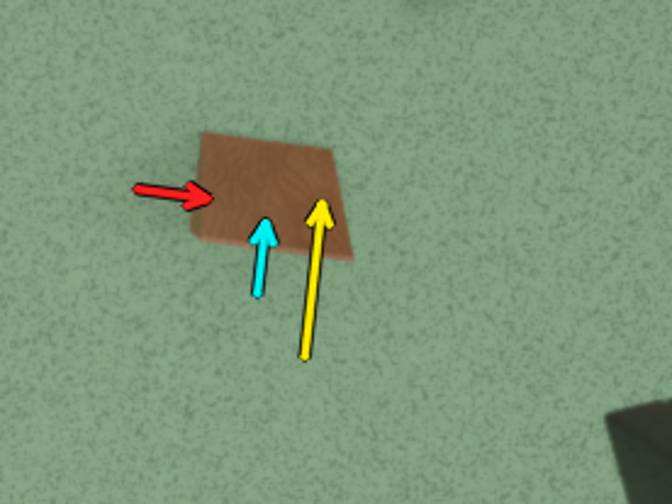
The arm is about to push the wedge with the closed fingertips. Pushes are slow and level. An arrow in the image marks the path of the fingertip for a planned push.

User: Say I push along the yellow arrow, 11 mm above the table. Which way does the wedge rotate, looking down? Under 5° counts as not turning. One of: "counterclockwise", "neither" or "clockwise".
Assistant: counterclockwise
